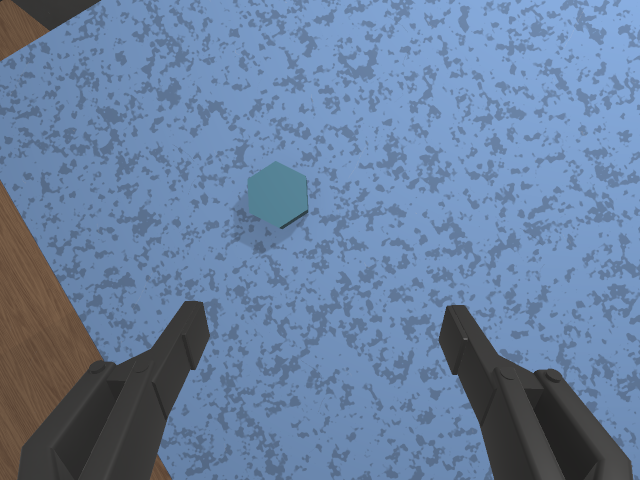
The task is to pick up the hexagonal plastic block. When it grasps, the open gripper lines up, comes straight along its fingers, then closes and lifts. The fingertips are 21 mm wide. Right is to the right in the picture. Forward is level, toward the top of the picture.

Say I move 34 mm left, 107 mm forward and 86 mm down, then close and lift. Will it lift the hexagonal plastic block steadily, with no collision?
No
